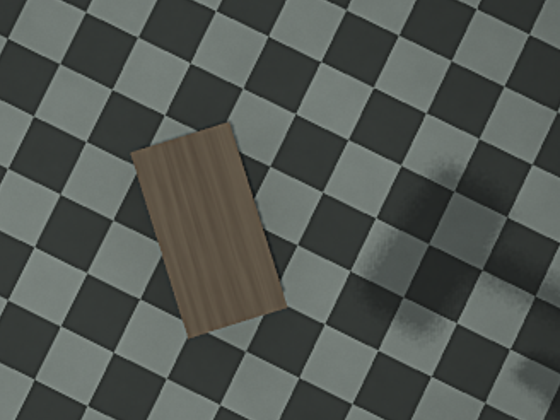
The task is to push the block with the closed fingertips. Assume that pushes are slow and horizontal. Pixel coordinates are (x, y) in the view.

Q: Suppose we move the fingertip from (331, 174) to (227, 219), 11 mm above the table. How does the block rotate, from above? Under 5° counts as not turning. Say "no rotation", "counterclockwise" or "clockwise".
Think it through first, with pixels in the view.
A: In the view, it goes mostly left.
The center of mass is at (206, 229).
The push's line passes through the center of mass.
Pushing left, through the center of mass, slides it with almost no turn.
Answer: no rotation
